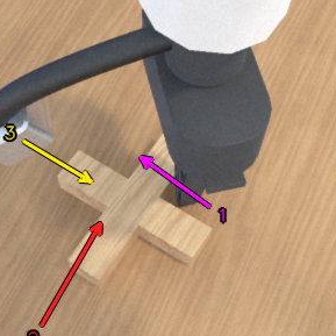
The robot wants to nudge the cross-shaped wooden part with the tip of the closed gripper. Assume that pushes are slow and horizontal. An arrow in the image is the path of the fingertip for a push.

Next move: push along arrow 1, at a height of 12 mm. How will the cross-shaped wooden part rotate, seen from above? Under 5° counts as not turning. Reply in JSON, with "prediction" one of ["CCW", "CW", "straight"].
{"prediction": "CCW"}
